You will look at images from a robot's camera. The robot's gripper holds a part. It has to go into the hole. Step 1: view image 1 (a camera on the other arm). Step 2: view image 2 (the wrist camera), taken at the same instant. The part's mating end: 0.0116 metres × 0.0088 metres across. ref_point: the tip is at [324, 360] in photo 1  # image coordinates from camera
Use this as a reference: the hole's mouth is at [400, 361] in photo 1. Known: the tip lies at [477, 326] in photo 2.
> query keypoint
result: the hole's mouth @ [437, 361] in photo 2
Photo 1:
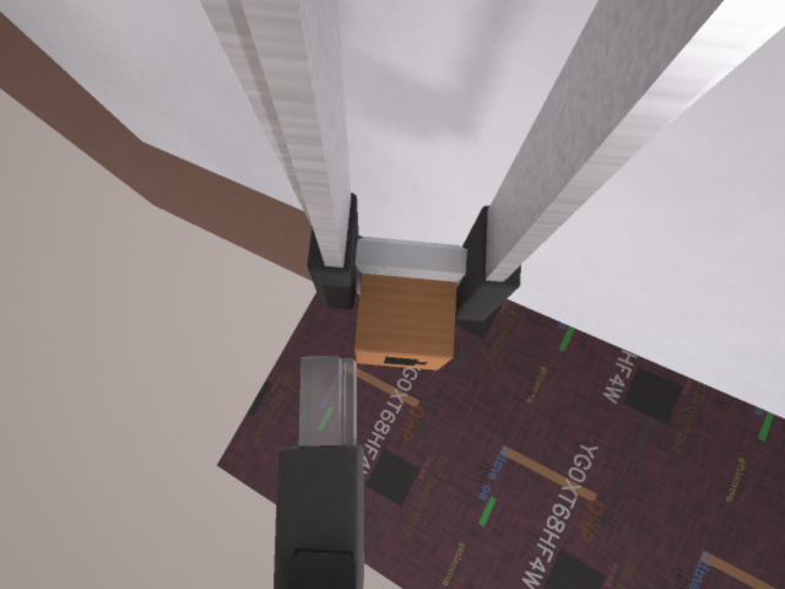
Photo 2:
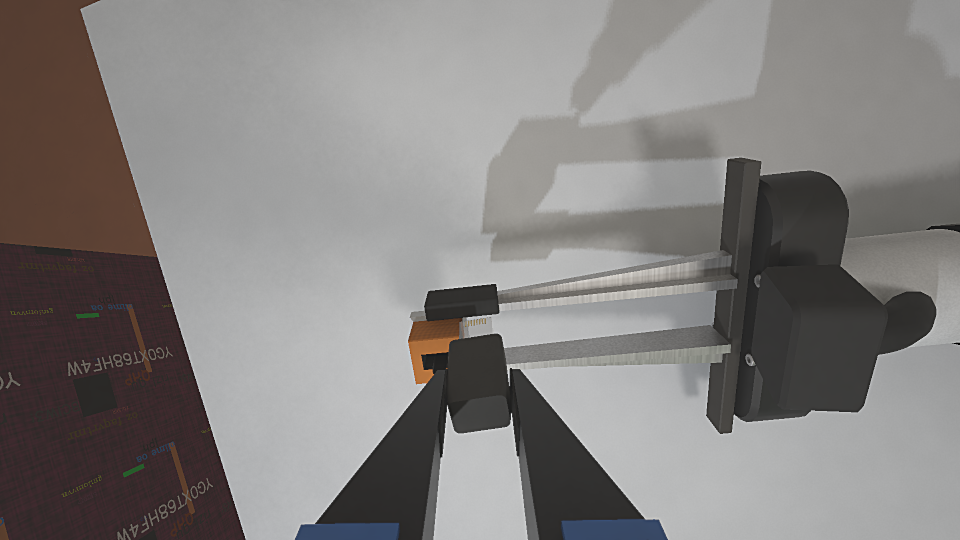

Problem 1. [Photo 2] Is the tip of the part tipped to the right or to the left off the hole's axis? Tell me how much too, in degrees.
1° left
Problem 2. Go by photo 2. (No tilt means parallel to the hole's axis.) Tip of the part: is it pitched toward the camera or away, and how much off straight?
Toward, 6°
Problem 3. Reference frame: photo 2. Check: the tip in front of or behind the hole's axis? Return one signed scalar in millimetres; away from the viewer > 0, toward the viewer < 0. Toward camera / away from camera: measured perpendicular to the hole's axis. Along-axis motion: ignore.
-17.7
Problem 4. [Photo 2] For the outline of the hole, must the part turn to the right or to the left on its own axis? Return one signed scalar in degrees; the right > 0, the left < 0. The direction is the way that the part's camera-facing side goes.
4
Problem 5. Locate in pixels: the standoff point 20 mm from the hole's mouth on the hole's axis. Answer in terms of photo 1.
[393, 458]
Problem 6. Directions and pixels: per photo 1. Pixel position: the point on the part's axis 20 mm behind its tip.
[323, 476]
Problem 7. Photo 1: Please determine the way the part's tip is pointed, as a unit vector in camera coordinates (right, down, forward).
[-0.02, -0.97, 0.25]
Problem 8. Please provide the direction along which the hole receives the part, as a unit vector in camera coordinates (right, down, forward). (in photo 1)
[0.08, -0.96, 0.25]
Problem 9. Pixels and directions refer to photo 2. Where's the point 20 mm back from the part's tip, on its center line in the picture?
[478, 360]
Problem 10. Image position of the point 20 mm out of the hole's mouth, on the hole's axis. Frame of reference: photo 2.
[433, 392]
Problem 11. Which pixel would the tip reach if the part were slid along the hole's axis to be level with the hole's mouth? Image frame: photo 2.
[477, 322]
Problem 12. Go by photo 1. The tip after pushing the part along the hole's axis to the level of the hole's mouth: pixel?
[326, 343]
